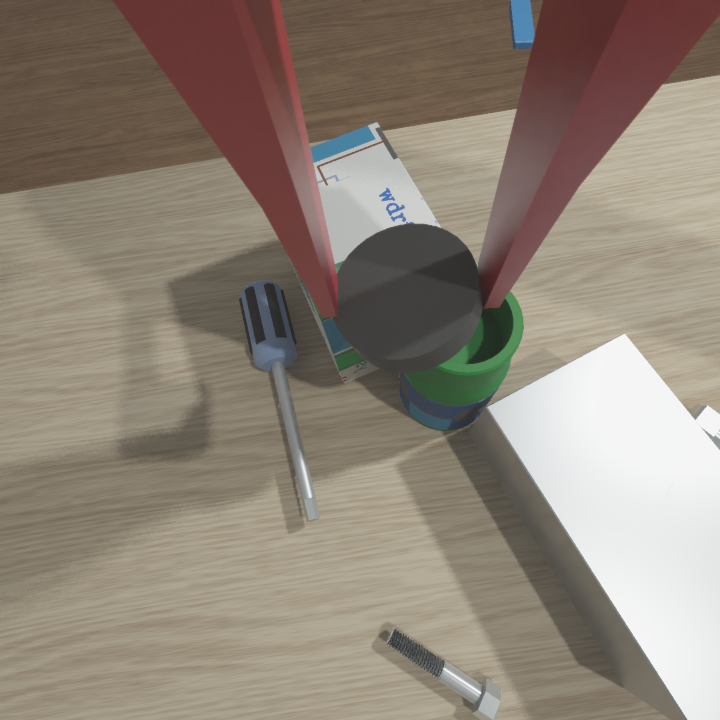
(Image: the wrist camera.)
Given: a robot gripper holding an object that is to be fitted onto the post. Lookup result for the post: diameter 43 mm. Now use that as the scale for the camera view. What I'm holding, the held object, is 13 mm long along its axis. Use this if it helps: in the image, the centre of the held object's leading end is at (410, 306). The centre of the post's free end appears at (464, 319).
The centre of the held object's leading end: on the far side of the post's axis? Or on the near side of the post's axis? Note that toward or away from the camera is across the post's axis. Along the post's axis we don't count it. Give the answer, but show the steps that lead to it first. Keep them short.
Lower end at (410, 306), post at (464, 319)
Gap along the axis ≈ 11.4 mm
Pushed straight on, it lands at (409, 321)
Its miss has a component of 10.6 px to the near side
Scale that way ≈ 2.46 px/mm
Offset = 10.6 / 2.46 = 4.3 mm
Answer: Near side

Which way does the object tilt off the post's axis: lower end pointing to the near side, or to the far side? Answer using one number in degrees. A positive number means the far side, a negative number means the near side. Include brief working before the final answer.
Lower end at (410, 306)
10 mm back along its center line: (403, 293)
If it were straight, that would be at (411, 292)
The difference has a component of 1.7 px to the near side
At about 2.73 px/mm, that's 1.7 / 2.73 = 0.6 mm
Its top leans asin(0.6 / 10) = 3° that way, so its lower end points to the far side
Answer: +3

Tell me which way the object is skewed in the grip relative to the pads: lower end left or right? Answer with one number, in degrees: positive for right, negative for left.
+14

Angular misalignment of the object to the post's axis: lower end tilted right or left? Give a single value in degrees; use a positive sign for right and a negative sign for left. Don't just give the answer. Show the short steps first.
Lower end at (410, 306)
10 mm back along its center line: (403, 293)
If it were straight, that would be at (411, 292)
The difference has a component of 7.4 px left
At about 3.08 px/mm, that's 7.4 / 3.08 = 2.4 mm
Its top leans asin(2.4 / 10) = 14° that way, so its lower end points right
Answer: +14

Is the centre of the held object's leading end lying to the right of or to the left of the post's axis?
Left

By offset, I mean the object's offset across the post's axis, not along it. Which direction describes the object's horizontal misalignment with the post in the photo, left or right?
Left

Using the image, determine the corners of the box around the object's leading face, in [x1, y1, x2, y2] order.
[345, 246, 482, 373]

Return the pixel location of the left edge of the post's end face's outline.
(408, 310)

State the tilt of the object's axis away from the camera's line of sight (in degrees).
29°

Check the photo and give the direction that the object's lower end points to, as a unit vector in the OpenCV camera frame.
[0.31, 0.33, 0.89]
